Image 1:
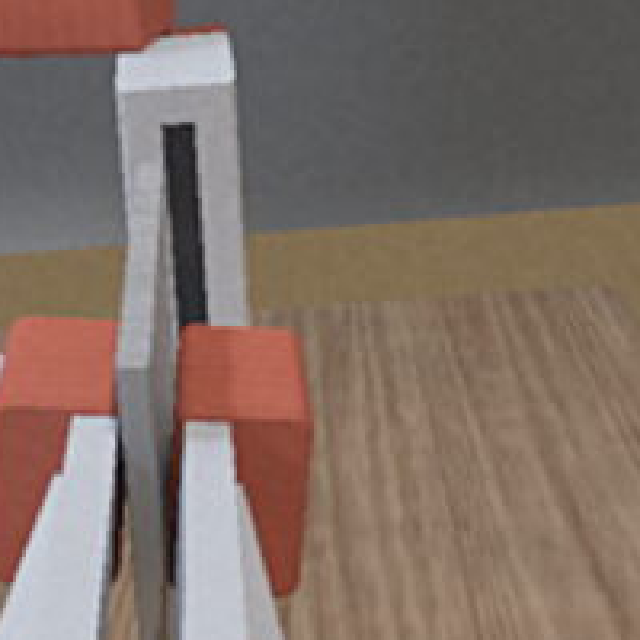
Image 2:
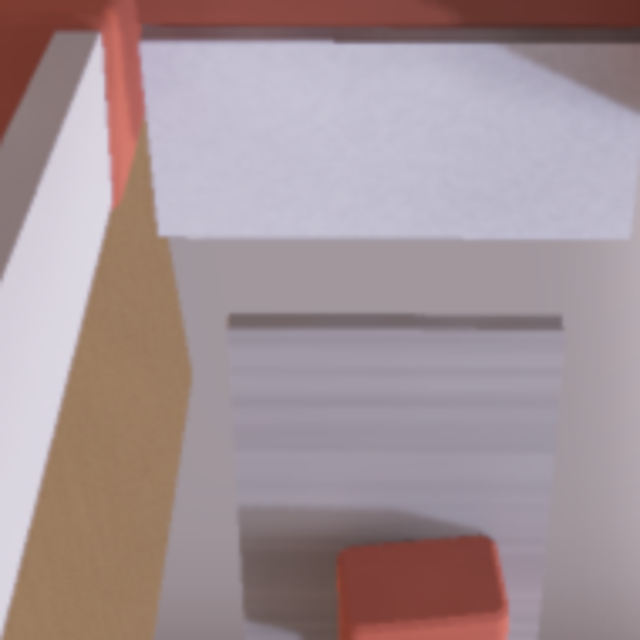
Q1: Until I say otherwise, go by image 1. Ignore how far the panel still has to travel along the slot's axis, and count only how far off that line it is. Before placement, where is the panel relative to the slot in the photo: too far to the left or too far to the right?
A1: It's too far to the left.
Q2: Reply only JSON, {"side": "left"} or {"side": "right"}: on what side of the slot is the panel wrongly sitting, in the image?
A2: {"side": "left"}
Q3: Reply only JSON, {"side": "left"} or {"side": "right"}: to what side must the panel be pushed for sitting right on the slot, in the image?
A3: {"side": "right"}
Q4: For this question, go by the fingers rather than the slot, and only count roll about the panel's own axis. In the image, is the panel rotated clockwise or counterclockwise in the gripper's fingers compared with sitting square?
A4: counterclockwise
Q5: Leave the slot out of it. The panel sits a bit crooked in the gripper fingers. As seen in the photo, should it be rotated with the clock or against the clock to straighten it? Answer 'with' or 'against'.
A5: with
